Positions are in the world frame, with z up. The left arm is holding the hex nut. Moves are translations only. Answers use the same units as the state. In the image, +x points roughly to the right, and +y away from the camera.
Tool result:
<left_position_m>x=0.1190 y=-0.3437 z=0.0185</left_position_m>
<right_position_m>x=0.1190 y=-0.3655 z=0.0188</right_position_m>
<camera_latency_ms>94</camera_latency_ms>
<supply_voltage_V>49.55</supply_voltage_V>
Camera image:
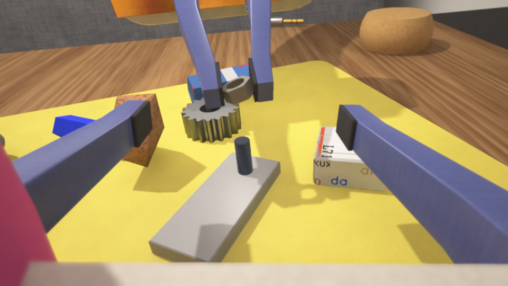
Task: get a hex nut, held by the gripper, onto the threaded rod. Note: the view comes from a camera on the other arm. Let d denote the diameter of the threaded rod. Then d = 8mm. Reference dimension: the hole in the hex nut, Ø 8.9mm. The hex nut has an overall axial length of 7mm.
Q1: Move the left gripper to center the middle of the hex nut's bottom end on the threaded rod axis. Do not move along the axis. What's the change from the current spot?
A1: x=-0.0022 y=-0.0023 z=0.0000
